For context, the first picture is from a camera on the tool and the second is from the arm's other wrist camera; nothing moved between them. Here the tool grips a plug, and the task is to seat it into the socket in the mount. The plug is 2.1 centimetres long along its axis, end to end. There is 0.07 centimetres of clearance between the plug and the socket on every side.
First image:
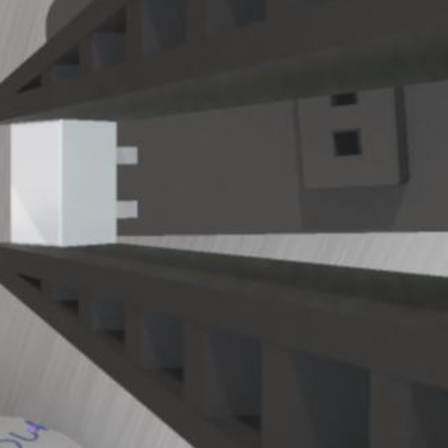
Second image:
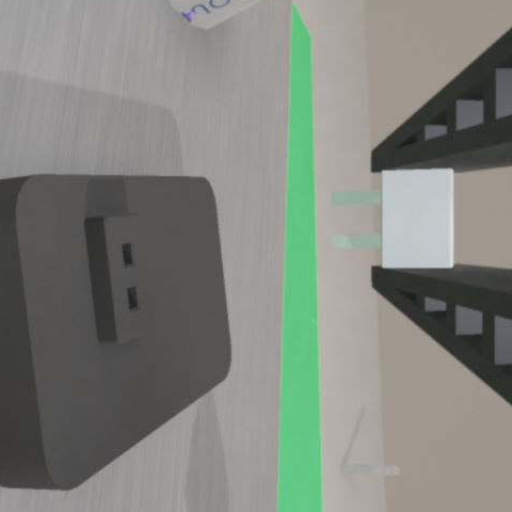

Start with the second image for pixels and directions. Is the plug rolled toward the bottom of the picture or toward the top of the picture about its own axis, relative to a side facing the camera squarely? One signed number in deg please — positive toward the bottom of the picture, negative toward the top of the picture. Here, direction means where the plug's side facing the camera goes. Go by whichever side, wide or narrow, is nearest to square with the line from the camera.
0

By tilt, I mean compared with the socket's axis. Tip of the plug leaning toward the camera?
Yes

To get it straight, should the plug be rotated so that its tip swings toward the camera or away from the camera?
Away from the camera
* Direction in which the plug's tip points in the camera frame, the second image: [-0.96, 0.00, 0.29]
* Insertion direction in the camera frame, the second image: [-0.93, 0.08, 0.35]

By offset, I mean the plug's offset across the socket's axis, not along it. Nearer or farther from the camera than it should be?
farther

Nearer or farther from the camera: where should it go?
nearer

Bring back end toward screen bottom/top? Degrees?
Toward screen top, 5°

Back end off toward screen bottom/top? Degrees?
Toward screen bottom, 5°
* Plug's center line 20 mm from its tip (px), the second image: (444, 218)
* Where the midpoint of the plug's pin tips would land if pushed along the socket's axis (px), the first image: (242, 164)
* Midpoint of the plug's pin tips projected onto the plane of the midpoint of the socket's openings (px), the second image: (166, 235)
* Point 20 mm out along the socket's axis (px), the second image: (235, 267)
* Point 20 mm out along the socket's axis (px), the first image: (284, 125)
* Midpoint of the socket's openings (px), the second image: (131, 275)
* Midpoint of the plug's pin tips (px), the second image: (332, 219)
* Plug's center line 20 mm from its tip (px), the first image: (40, 183)

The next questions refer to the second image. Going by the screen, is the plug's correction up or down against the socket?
The correction is down on the screen.

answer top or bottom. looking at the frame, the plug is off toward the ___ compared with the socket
top

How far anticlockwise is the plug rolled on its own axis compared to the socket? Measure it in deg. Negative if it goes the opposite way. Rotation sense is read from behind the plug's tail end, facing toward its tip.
-2
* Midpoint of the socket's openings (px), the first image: (343, 118)
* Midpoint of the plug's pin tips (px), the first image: (130, 182)

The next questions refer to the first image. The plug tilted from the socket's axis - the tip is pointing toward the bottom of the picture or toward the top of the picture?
Down
